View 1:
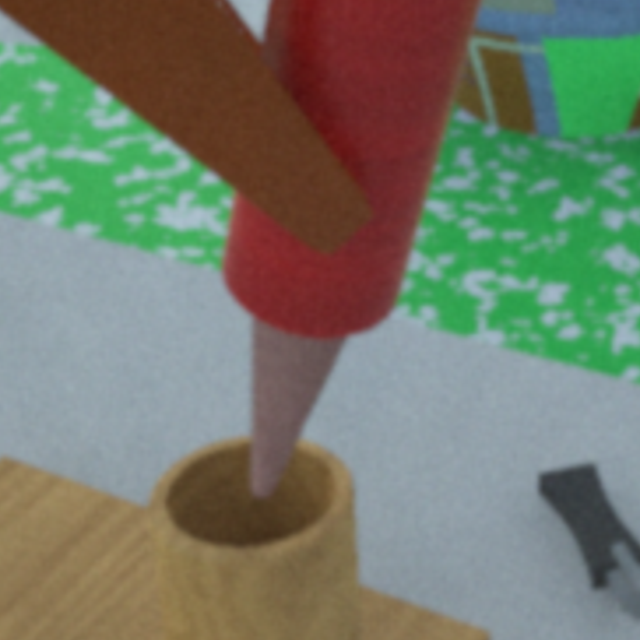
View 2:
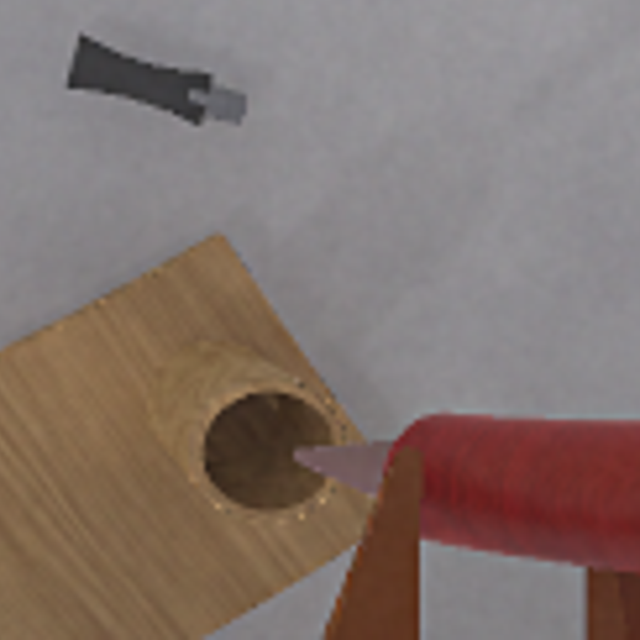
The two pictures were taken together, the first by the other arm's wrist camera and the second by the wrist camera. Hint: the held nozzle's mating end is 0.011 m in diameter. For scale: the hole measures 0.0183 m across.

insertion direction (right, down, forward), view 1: [-0.01, 0.88, 0.47]
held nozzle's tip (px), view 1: (262, 489)
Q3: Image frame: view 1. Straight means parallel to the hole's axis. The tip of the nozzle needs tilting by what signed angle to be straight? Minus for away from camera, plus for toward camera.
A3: +13°
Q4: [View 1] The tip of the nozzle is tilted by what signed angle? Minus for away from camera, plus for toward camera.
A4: -13°
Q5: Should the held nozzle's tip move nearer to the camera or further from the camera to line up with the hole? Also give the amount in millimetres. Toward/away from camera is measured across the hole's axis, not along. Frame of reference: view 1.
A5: 3 mm further
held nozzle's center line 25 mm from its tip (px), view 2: (413, 474)
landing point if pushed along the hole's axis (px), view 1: (264, 510)
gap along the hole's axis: 3 mm
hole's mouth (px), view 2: (269, 452)
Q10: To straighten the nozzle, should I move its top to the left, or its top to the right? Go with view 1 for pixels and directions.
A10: Top to the left
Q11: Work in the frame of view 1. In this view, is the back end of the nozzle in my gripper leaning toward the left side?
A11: No
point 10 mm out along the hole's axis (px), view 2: (289, 469)
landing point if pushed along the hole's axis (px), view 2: (295, 451)
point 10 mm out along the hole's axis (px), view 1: (244, 416)
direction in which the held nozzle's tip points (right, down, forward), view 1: [-0.25, 0.76, 0.60]
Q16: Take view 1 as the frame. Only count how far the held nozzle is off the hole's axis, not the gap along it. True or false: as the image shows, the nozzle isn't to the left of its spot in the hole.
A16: True
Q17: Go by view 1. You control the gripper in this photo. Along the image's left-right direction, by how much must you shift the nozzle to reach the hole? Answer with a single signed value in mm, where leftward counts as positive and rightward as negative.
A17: +1 mm
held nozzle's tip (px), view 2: (301, 455)
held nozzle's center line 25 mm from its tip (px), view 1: (301, 318)
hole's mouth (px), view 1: (251, 492)
